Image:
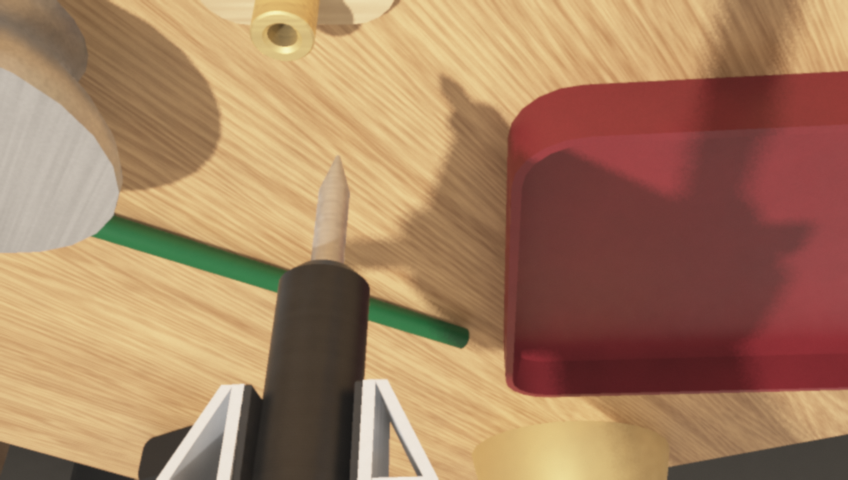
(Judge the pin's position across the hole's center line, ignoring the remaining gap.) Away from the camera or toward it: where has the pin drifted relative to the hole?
Toward it
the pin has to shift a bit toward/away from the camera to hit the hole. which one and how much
away, 3.0 mm
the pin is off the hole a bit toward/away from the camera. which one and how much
toward, 3.0 mm
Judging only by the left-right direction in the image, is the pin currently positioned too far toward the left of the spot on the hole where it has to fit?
No
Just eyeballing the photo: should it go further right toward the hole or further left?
It should go further left.
